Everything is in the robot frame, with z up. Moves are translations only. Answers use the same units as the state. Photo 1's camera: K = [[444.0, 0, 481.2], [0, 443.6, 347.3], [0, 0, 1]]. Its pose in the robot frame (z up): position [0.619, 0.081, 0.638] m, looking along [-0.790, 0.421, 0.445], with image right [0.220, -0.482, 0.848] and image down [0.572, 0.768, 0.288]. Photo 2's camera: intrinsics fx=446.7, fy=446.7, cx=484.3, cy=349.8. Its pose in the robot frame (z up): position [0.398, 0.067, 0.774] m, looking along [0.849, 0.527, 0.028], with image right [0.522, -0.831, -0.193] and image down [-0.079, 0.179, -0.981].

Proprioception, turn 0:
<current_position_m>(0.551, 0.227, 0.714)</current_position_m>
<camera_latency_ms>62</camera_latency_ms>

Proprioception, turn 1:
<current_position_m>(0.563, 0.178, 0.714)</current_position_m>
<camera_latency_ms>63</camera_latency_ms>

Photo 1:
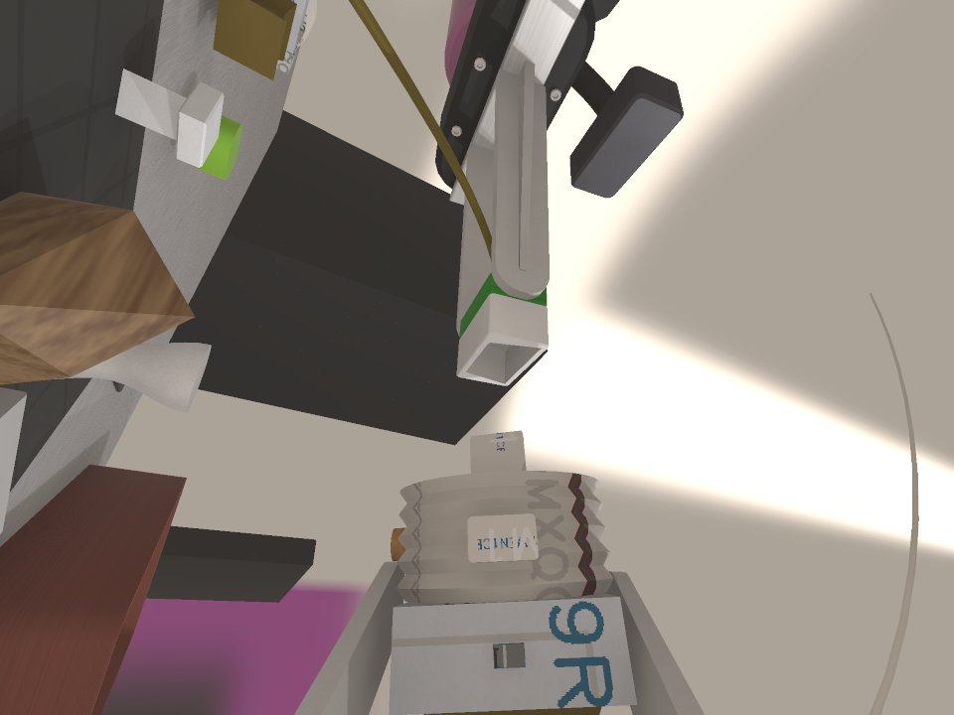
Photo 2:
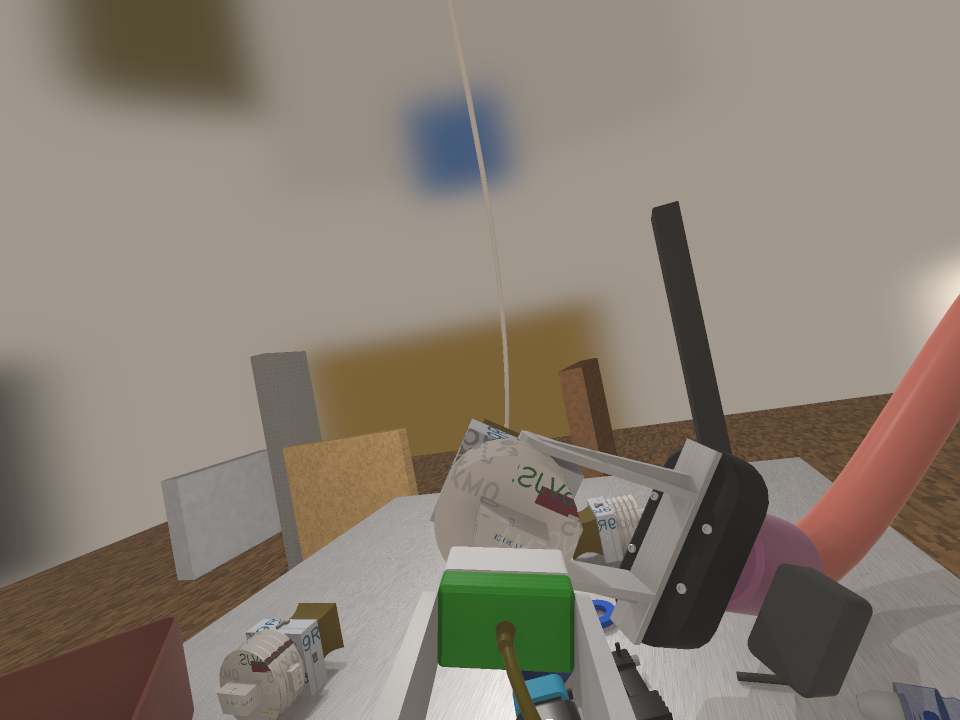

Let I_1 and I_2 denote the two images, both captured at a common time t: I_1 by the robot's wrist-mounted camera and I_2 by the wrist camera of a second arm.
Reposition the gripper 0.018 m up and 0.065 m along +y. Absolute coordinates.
(0.563, 0.243, 0.732)
